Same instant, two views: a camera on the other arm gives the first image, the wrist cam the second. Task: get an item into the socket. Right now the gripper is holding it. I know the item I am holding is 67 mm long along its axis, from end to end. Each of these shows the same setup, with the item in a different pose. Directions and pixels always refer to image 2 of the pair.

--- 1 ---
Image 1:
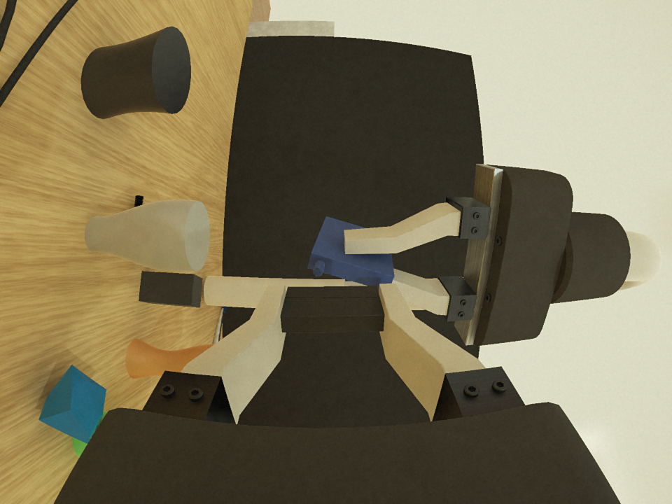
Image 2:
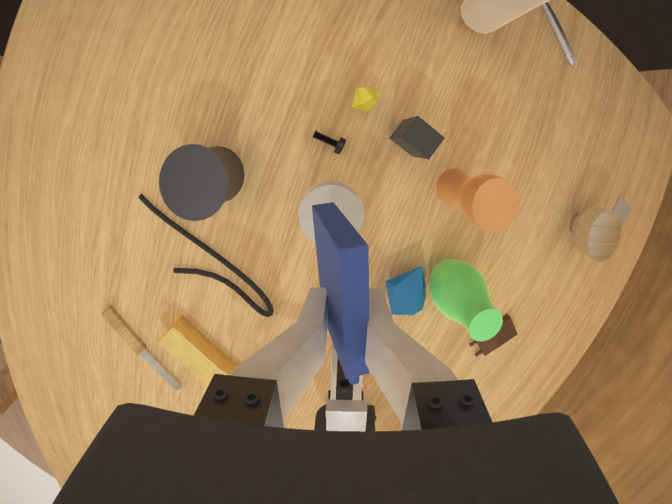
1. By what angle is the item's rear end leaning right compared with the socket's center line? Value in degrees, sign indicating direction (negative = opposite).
-3.4

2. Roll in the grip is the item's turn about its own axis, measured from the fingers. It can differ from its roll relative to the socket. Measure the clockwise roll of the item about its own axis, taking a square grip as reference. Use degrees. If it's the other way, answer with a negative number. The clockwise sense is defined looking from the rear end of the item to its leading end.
-16.2

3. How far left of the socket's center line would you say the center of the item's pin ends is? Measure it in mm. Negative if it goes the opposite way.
+0.4

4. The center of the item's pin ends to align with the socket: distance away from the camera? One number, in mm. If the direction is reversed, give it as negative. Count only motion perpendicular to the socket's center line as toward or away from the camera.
+8.2

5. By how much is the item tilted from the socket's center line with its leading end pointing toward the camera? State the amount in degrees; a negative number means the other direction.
-6.7

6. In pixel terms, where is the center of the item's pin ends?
(344, 356)

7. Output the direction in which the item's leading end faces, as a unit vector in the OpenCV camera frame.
[0.07, 0.89, 0.45]

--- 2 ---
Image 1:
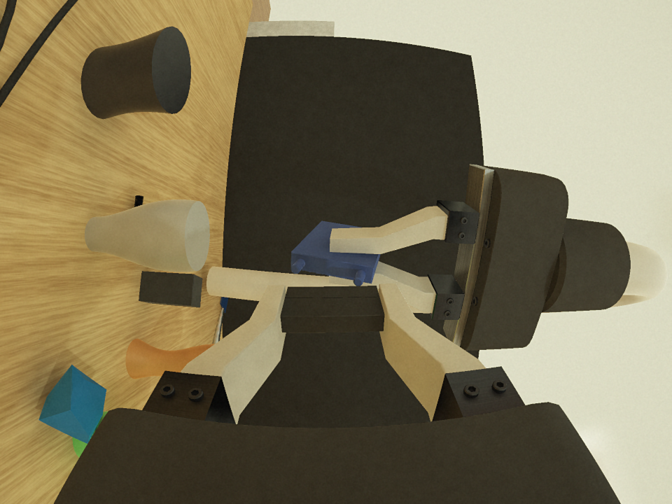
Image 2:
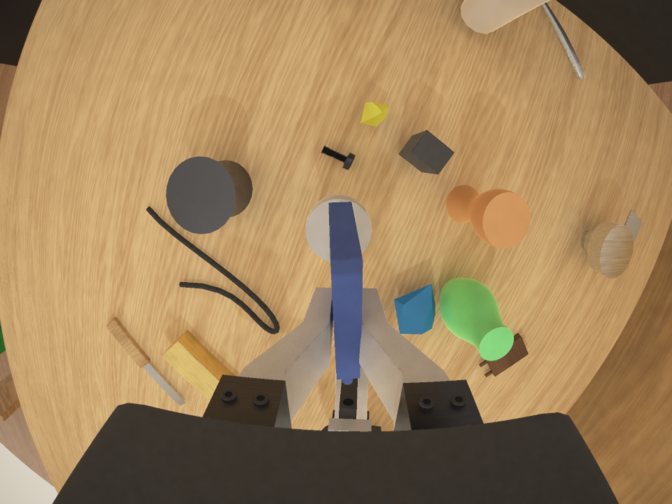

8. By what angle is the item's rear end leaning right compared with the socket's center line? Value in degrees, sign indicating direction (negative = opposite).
-1.4

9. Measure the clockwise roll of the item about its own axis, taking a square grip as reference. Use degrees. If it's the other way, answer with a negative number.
-4.0

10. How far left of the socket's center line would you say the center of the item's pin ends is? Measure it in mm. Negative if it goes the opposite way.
+2.3

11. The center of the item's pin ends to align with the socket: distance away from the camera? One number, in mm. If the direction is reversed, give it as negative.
-3.1

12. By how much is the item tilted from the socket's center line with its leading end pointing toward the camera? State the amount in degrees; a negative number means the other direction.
-14.7

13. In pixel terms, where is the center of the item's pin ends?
(345, 354)

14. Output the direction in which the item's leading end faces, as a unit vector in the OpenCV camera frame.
[0.04, 0.85, 0.52]
